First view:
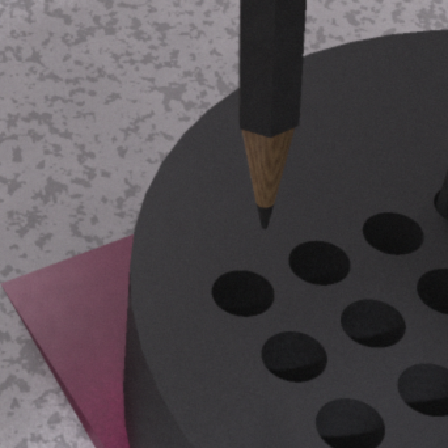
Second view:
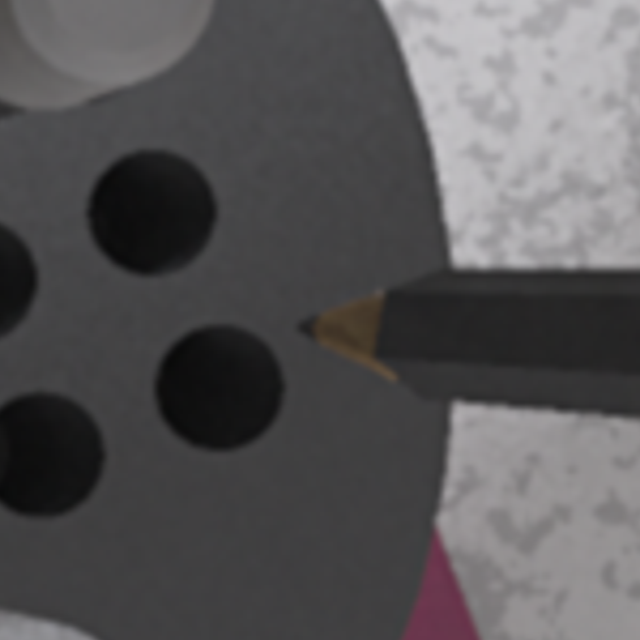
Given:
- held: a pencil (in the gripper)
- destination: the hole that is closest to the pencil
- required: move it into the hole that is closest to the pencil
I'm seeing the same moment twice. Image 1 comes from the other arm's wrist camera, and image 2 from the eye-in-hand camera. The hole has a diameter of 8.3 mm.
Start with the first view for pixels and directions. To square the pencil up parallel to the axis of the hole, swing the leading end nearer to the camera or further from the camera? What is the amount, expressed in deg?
further, 1 degree

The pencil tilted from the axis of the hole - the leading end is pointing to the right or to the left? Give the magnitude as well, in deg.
right, 6 degrees

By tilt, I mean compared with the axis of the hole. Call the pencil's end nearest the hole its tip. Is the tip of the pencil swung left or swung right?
It's swung right.

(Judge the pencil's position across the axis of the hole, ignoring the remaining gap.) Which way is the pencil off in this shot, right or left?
It's off to the right.

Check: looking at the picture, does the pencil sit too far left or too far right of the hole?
Too far right

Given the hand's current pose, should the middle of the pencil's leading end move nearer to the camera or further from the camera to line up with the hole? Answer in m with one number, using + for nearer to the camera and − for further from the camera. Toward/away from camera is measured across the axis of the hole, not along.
-0.0032

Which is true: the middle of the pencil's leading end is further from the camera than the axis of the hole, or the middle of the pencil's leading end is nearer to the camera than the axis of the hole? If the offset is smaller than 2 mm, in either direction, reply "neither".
nearer

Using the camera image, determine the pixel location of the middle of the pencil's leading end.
[264, 226]

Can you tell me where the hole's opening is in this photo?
[243, 293]

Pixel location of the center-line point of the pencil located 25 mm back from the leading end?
[270, 47]

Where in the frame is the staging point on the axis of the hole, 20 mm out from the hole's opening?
[262, 179]

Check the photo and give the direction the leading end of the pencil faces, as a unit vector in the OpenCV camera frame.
[0.12, 0.64, 0.76]

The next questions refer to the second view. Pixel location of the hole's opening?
[219, 388]

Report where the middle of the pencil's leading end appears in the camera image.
[302, 327]

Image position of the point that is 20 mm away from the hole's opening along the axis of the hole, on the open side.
[330, 384]

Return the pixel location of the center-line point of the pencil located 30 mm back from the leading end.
[570, 339]

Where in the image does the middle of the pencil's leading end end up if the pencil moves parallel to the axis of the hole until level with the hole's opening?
[217, 334]

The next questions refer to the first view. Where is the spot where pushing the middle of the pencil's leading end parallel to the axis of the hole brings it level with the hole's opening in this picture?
[249, 312]
